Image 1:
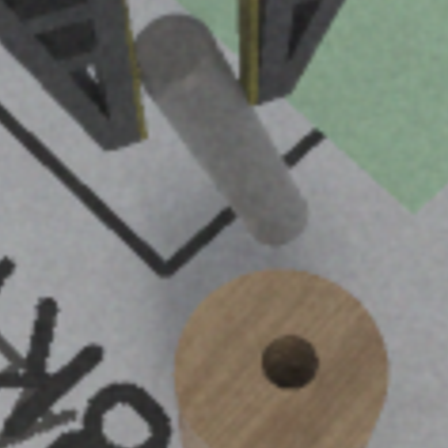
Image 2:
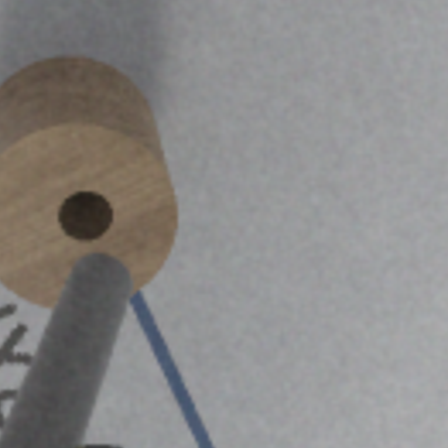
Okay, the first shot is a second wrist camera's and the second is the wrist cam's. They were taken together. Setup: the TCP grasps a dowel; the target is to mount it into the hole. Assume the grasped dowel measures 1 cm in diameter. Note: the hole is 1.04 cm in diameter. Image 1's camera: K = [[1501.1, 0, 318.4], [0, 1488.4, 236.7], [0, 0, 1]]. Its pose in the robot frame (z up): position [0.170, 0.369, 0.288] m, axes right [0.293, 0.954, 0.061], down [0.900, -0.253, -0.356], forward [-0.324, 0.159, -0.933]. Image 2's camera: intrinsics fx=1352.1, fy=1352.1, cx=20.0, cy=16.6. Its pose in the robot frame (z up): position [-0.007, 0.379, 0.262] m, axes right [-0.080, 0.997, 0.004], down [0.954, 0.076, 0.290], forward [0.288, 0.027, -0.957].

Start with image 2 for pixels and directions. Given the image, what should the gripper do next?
Swing the dowel's rear end 13° right and 2° farther from the camera, pivoting on its tip. Shift the dowel 1 mm left and 11 mm farther from the camera. Then guide it straight in.
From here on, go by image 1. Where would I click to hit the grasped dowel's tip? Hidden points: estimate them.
(277, 216)
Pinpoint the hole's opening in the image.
(289, 362)
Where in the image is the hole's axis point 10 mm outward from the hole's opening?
(292, 346)
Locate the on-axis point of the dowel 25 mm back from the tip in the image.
(244, 164)
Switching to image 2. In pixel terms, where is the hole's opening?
(85, 216)
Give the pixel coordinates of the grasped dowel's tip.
(101, 279)
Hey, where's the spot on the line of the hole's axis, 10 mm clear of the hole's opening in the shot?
(88, 239)
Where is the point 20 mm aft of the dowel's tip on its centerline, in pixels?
(77, 344)
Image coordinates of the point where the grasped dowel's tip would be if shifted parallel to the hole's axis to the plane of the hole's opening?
(86, 163)
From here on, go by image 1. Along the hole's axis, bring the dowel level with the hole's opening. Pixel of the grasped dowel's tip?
(268, 308)
